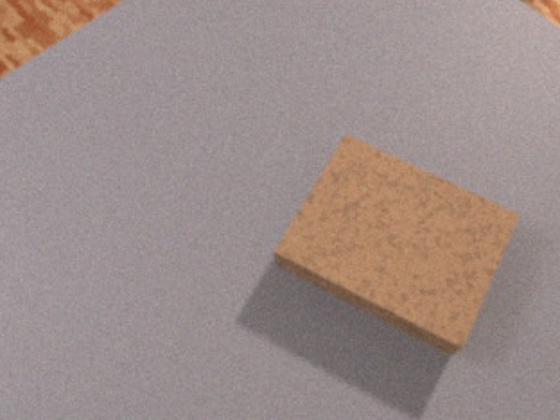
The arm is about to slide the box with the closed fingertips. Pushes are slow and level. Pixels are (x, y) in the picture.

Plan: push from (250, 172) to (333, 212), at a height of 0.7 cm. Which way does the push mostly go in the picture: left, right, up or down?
right

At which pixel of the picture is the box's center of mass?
(396, 240)

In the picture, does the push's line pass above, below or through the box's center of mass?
Through it

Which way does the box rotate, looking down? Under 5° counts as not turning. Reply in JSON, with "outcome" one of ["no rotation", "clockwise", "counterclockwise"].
{"outcome": "no rotation"}
